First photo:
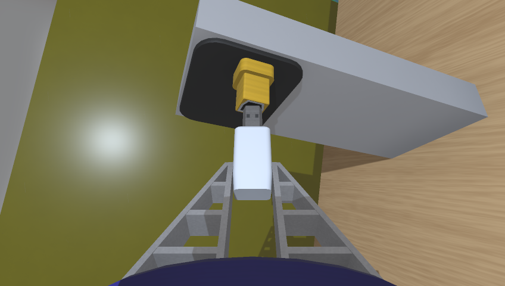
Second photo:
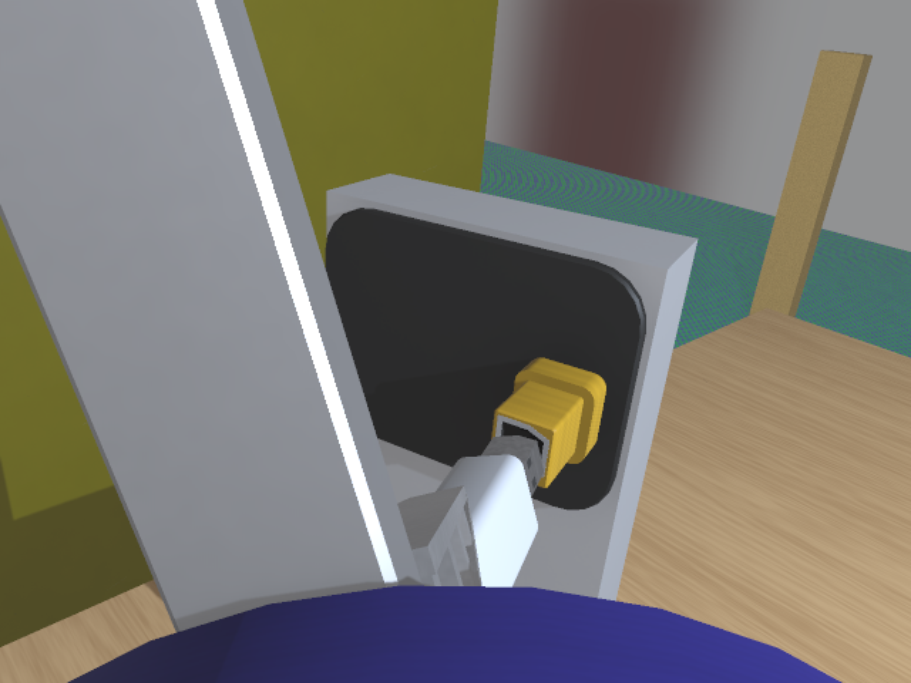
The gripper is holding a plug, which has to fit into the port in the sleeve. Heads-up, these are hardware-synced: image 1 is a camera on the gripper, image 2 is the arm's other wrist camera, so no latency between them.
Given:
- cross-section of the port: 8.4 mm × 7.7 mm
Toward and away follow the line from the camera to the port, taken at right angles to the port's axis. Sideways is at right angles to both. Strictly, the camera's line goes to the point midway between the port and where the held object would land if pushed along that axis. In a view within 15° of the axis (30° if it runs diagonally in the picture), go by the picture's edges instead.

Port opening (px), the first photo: (252, 107)
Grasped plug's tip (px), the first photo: (252, 110)
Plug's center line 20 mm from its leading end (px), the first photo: (252, 150)
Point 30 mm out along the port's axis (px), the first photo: (249, 174)
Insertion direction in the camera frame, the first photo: [0.03, -0.90, 0.43]
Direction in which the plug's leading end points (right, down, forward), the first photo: [0.00, -0.84, 0.55]
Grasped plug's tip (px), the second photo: (519, 456)
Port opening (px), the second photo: (520, 449)
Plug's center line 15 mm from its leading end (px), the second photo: (491, 505)
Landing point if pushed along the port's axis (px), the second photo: (525, 451)
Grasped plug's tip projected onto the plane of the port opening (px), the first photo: (252, 106)
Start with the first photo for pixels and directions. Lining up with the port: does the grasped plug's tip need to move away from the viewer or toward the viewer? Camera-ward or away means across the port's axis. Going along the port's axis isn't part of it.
Away
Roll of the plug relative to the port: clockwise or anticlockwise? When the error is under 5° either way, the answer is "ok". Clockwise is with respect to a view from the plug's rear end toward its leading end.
Anticlockwise
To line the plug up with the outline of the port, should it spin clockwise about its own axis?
Yes
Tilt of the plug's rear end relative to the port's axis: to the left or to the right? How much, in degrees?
Right, 1°
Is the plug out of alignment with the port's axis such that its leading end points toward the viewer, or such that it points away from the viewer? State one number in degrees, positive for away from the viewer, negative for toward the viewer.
8
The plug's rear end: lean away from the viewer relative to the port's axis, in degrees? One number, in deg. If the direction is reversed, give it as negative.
-8
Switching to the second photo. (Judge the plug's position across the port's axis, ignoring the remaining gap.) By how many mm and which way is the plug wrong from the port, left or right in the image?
0.7 mm right
